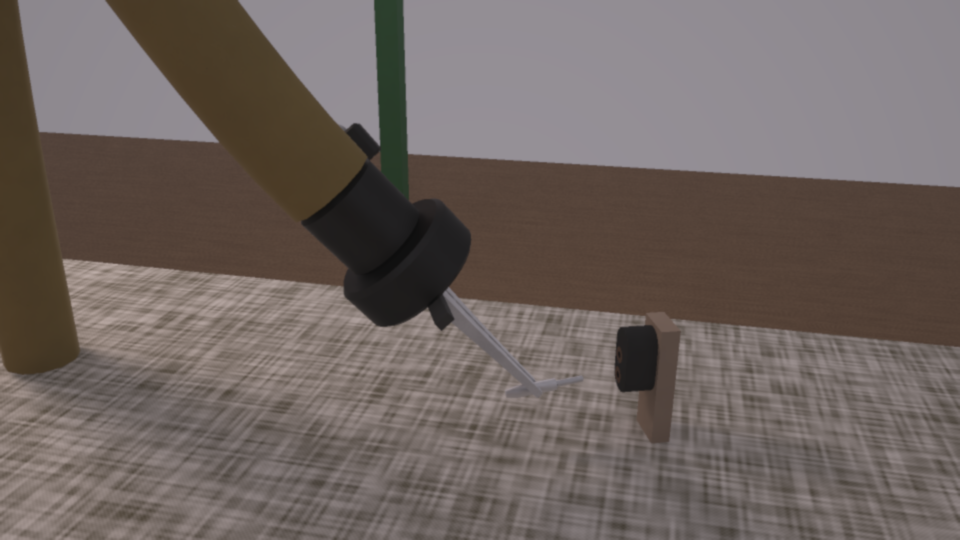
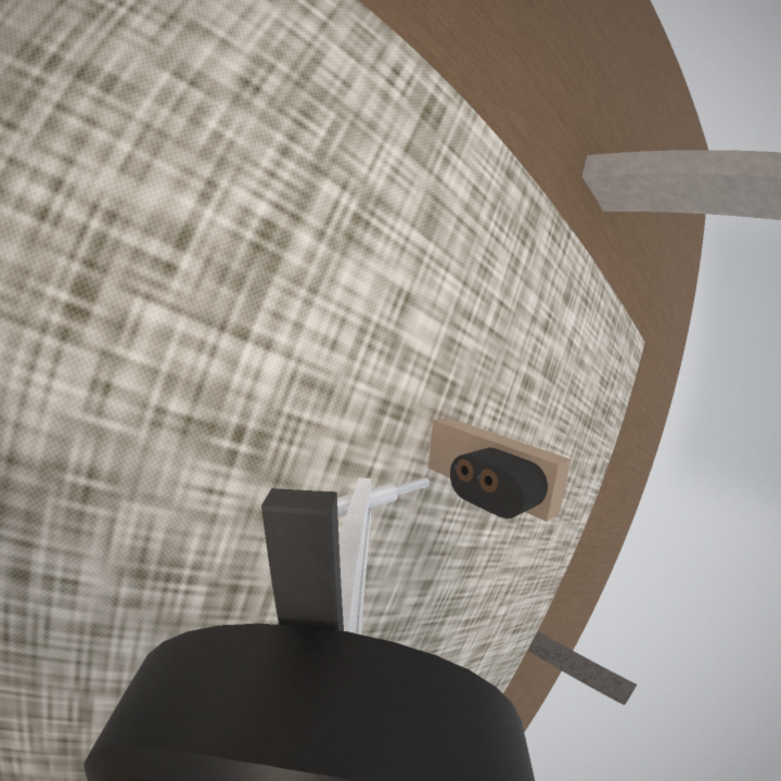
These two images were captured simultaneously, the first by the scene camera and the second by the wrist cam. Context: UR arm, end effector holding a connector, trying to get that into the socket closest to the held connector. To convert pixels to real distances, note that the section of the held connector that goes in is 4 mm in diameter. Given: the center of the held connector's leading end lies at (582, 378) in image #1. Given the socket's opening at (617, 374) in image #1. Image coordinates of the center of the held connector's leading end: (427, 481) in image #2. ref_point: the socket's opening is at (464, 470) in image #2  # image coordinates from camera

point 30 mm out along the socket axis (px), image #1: (571, 377)
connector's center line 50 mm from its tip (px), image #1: (506, 394)
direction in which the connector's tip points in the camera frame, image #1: [0.97, -0.17, 0.17]
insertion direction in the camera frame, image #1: [0.99, -0.05, 0.14]
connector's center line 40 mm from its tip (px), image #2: (343, 505)
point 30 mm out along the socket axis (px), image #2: (416, 484)
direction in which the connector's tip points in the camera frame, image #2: [0.83, -0.12, 0.54]
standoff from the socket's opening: 23 mm
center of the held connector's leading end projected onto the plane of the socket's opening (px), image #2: (463, 470)
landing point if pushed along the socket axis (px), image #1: (617, 375)

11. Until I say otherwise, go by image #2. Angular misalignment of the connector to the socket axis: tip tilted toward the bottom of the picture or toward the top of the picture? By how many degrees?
up, 0.3°

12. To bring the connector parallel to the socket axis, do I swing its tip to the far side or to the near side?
far side

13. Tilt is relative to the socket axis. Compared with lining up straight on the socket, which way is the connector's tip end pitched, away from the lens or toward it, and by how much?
Toward the lens, 7.1°
